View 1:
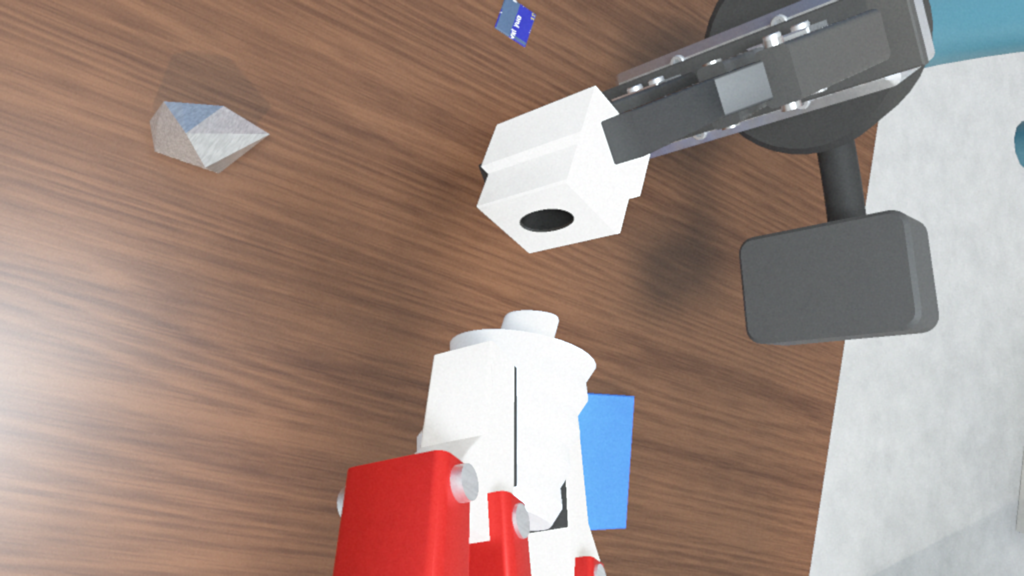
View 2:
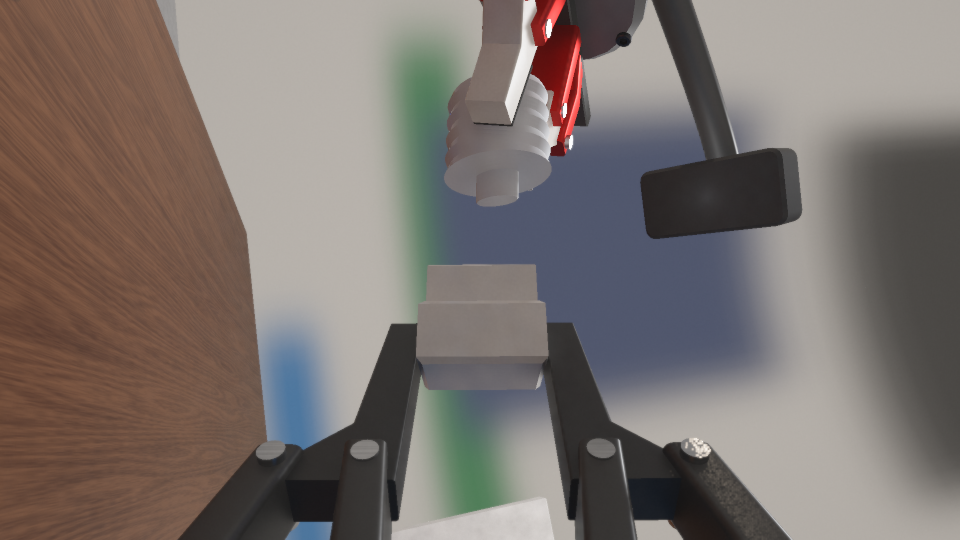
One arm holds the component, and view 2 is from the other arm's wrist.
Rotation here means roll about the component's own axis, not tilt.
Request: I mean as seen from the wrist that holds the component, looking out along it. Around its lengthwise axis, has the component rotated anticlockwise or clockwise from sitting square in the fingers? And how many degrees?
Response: 0°
